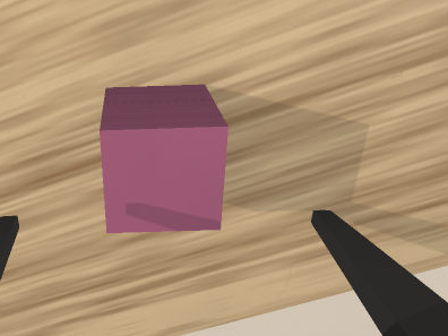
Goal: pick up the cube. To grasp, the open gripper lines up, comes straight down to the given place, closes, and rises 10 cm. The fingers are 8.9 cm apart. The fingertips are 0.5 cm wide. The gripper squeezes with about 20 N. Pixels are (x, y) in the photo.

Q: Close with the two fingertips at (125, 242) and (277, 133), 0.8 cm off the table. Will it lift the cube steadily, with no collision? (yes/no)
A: no
